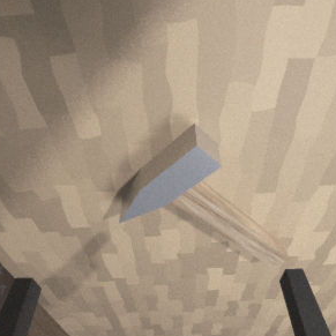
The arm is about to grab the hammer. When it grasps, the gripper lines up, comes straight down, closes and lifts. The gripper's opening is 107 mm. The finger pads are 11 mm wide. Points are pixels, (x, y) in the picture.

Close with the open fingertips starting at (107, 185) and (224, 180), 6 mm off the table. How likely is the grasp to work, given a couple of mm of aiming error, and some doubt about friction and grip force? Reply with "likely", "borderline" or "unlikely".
borderline
